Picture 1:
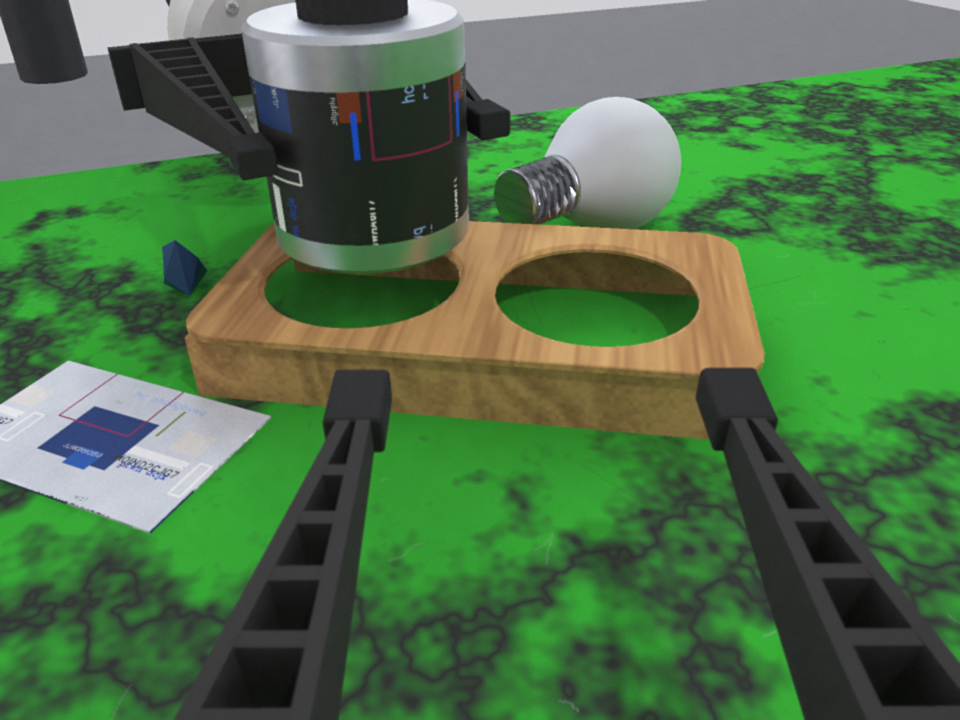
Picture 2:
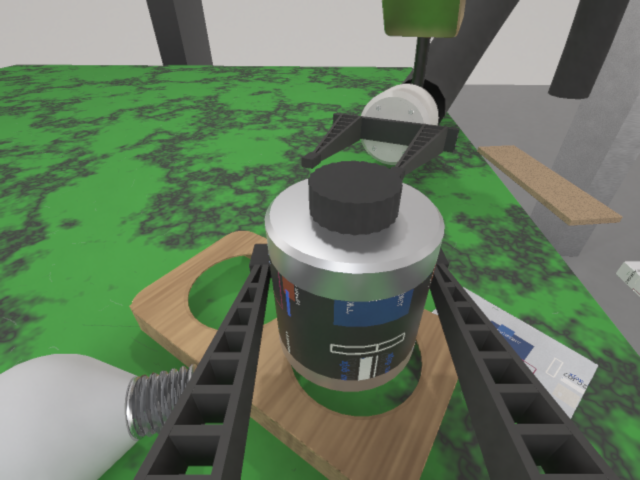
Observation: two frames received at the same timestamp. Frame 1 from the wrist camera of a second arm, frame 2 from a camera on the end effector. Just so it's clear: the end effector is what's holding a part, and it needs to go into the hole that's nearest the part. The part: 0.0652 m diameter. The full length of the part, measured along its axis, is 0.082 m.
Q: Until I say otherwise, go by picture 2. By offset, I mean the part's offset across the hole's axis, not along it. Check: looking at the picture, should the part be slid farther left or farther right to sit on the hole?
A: Farther right
